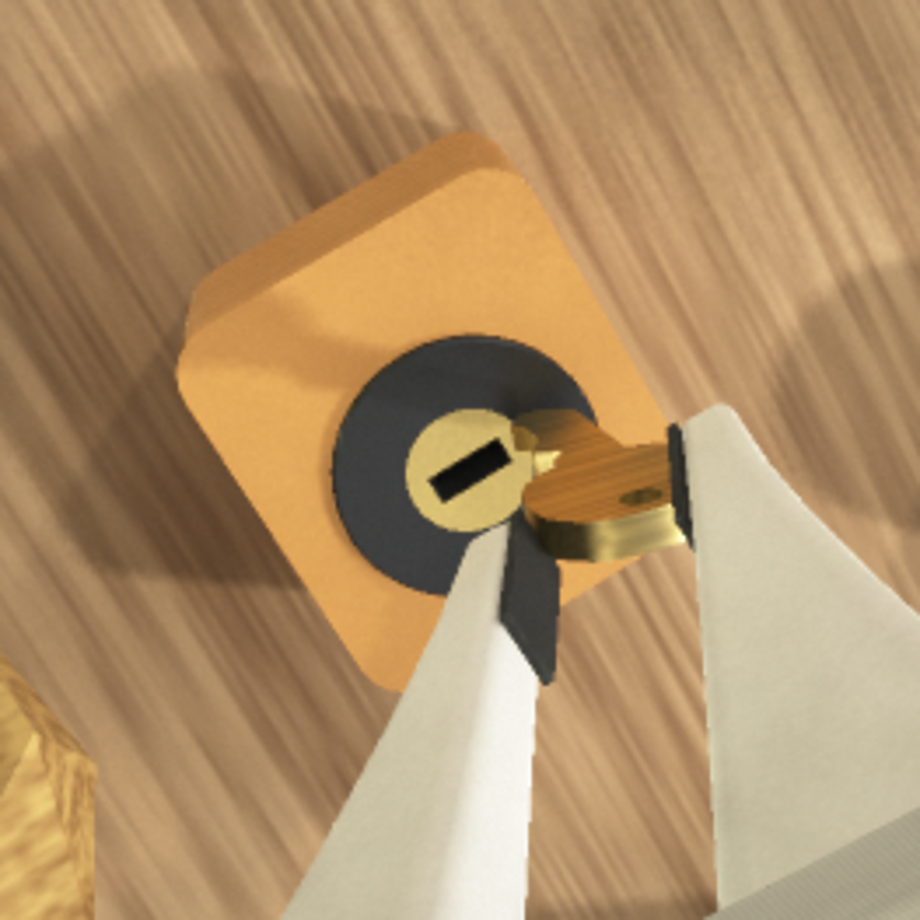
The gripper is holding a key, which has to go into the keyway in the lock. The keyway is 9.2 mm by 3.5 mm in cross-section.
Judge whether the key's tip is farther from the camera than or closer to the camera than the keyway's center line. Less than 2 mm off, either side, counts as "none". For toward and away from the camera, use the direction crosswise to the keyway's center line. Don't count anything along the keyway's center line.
Closer
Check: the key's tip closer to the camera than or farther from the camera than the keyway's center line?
Closer
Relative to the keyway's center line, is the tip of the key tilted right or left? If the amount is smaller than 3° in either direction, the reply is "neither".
Left
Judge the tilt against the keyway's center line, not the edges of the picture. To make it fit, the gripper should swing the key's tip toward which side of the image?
Right
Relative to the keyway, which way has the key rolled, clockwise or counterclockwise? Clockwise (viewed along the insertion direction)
Clockwise
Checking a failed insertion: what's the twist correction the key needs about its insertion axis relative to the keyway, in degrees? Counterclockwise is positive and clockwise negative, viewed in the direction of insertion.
20°
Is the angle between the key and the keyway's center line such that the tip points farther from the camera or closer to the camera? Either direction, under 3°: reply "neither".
neither
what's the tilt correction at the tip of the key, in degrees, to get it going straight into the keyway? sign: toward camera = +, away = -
+2°
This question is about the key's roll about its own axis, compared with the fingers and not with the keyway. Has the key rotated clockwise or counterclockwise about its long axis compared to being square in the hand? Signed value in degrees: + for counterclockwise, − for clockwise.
-23
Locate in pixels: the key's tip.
(531, 424)
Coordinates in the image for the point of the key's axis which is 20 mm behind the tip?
(589, 471)
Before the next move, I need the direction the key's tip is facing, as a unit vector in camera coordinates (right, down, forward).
[-0.34, -0.05, 0.94]
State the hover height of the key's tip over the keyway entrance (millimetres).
2
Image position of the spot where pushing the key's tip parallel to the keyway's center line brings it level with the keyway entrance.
(529, 417)
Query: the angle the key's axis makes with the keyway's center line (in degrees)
10
